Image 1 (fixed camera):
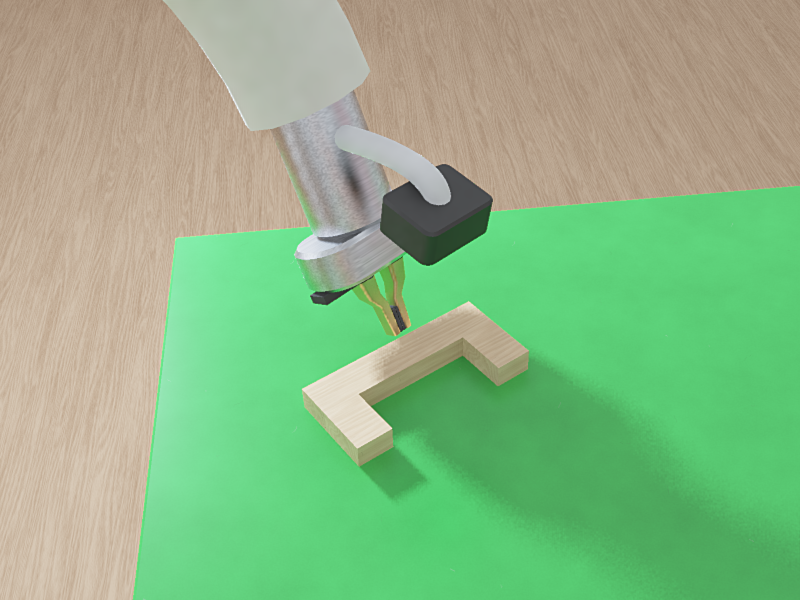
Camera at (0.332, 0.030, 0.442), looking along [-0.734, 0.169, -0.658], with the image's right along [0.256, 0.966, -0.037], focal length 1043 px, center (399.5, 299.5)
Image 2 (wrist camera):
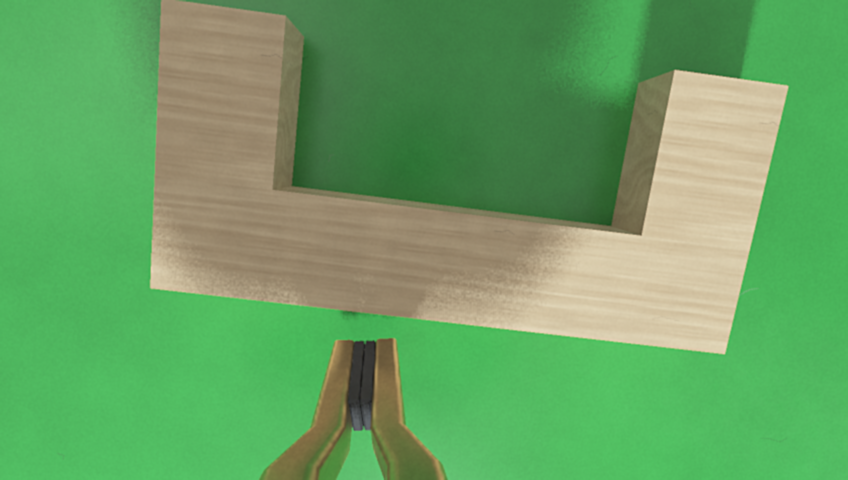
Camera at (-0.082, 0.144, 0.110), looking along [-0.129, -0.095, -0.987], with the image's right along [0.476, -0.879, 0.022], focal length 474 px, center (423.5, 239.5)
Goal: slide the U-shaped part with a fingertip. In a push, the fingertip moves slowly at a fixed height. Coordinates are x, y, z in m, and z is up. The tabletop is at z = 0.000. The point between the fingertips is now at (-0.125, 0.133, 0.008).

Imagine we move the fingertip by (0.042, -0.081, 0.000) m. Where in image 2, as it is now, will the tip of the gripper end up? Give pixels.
(762, 359)

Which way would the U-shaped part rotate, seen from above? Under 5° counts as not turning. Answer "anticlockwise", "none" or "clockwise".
none
